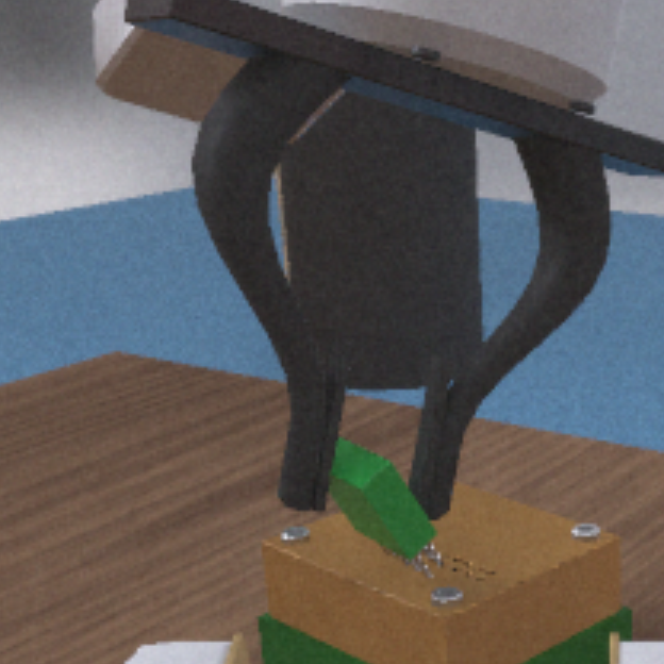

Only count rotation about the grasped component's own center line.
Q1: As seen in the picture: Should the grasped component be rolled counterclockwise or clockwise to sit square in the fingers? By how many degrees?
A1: clockwise, 12°
